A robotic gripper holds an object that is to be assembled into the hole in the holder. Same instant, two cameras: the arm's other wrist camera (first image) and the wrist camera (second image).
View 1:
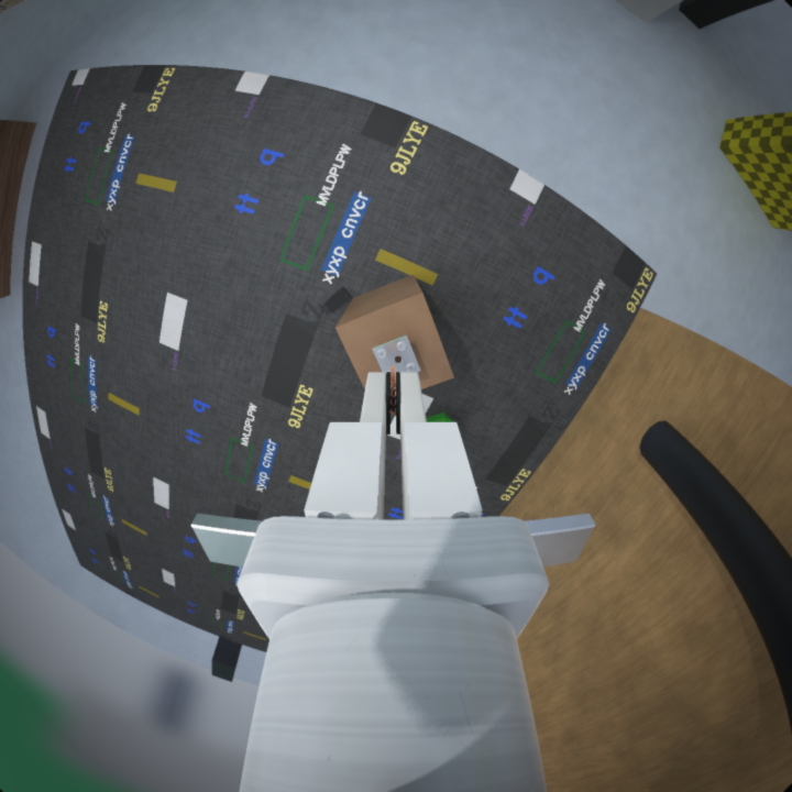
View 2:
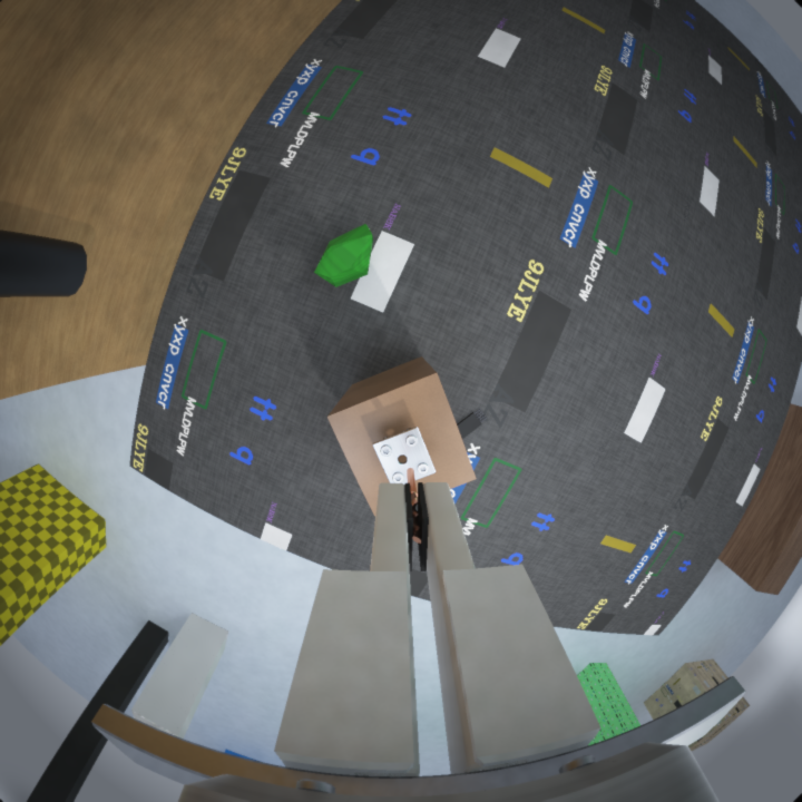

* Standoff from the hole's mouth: 0.015 m
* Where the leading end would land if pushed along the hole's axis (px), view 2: [409, 460]
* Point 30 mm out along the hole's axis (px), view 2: [403, 483]
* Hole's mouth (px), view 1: [398, 359]
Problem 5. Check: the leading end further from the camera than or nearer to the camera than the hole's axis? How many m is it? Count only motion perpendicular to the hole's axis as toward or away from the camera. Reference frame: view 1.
0.000 m
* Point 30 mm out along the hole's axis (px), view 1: [399, 377]
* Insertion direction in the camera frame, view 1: [0.00, -0.44, 0.90]
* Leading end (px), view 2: [410, 470]
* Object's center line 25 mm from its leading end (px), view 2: [412, 493]
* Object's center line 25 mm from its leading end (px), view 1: [393, 383]
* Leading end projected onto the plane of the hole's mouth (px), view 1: [393, 359]
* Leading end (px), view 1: [393, 367]
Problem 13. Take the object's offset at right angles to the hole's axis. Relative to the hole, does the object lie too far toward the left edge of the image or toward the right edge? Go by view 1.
It lies too far toward the left edge.
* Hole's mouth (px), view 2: [402, 459]
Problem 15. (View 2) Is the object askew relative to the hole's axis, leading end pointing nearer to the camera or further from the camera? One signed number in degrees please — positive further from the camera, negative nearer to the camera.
0
